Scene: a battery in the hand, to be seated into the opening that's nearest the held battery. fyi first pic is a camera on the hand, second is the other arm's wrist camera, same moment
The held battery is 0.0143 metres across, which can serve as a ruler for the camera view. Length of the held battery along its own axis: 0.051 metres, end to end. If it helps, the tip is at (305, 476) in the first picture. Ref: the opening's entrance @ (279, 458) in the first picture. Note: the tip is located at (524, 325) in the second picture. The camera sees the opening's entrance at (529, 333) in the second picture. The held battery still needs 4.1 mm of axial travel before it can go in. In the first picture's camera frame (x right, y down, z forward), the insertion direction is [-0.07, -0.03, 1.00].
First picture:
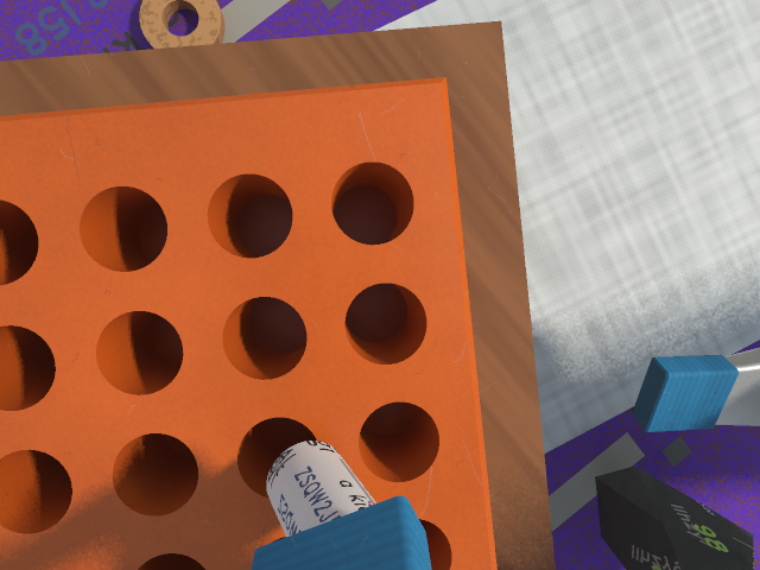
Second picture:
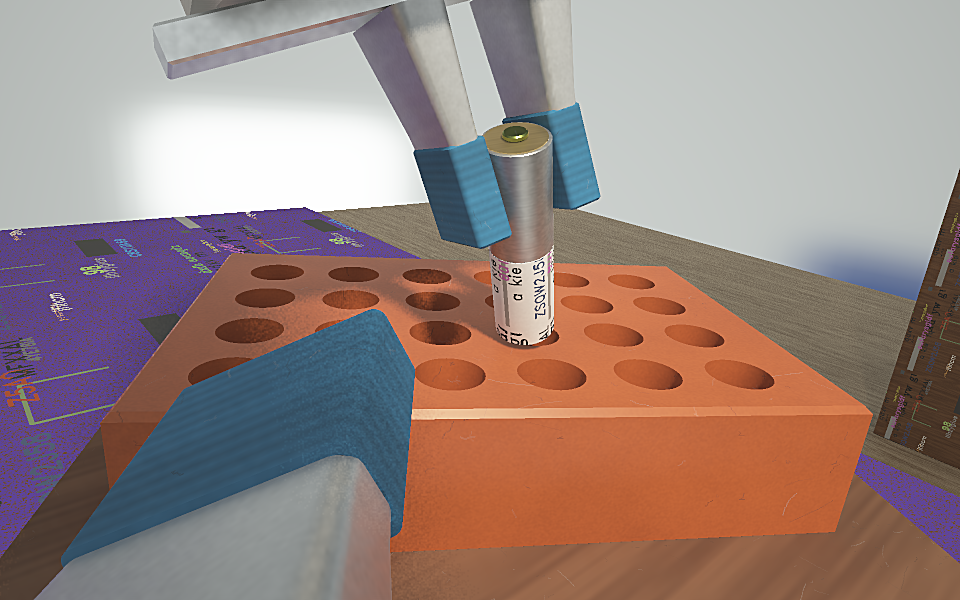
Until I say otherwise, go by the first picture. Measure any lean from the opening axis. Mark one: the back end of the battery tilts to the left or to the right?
right
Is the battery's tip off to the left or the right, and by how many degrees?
The left, 22°
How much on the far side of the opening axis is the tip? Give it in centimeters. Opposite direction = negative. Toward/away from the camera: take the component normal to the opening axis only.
0.08
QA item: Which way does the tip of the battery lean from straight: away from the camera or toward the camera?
The tip leans 5° toward the camera.
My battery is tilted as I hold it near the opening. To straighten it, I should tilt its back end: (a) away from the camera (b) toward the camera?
b
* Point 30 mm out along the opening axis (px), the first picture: (255, 536)
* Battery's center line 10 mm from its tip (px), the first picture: (323, 507)
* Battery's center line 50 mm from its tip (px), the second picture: (515, 137)
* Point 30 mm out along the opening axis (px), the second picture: (541, 217)
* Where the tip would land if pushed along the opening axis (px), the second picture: (523, 341)
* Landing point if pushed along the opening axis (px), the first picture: (306, 468)
